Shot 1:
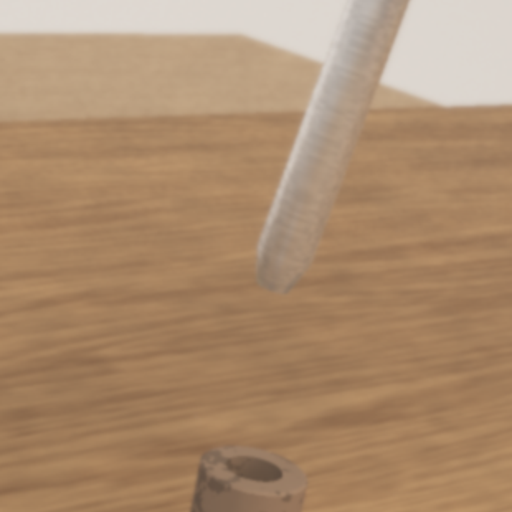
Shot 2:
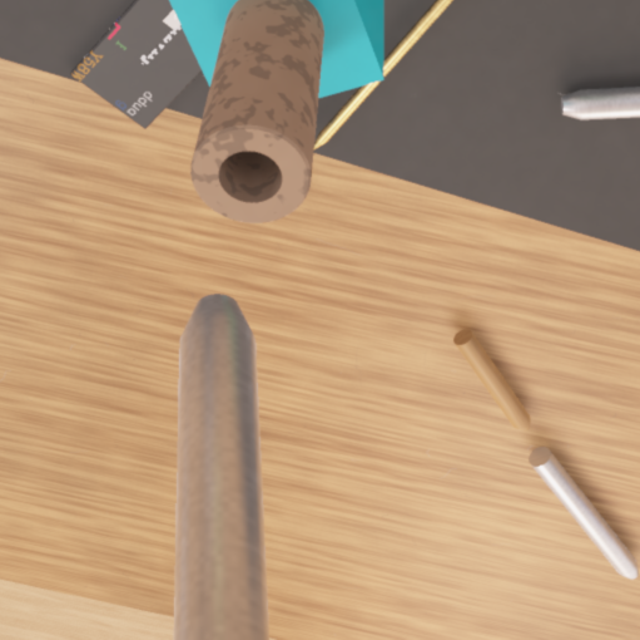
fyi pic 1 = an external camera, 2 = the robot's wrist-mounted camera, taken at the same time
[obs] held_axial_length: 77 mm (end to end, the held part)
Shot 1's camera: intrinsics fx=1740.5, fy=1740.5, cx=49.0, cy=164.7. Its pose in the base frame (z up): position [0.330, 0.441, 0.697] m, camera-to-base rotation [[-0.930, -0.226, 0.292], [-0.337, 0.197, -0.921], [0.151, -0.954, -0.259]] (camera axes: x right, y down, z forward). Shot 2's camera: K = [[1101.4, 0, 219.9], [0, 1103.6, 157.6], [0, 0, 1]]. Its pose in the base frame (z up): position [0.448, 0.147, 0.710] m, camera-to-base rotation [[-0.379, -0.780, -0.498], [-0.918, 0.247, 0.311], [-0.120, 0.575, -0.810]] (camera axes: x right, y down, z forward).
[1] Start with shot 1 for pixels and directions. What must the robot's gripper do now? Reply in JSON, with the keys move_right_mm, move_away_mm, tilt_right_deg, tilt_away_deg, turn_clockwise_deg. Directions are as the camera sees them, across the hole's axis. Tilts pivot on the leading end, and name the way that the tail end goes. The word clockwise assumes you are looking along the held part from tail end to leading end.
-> {"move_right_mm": 2.7, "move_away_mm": -0.4, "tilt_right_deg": -9, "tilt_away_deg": -3, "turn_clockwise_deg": 0}
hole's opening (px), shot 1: x=254, y=468
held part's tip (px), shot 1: x=272, y=287
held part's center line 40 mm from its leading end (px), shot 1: x=364, y=36
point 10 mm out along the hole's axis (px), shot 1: x=266, y=409
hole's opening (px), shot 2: x=250, y=177
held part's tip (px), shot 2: x=217, y=308
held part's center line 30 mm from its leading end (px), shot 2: x=220, y=548
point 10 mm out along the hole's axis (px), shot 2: x=242, y=222
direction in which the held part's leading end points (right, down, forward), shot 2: [-0.01, -0.66, 0.75]
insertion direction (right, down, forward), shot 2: [0.12, -0.57, 0.81]
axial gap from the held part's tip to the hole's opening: 29.3 mm
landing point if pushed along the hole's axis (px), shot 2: x=243, y=162
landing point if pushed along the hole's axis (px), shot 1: x=237, y=463
